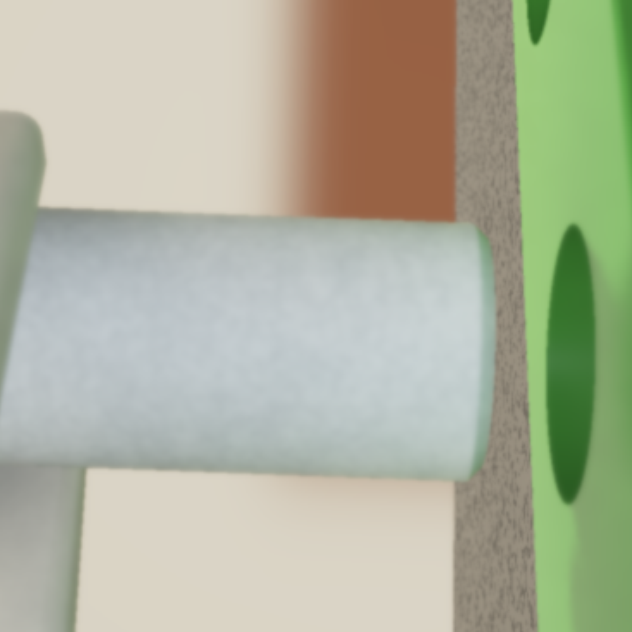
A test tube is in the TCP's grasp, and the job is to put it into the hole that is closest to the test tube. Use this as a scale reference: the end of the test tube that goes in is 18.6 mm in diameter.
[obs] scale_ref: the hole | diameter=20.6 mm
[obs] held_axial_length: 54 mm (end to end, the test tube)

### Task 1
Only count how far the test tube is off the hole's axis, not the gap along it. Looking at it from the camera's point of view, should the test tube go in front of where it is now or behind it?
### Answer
behind
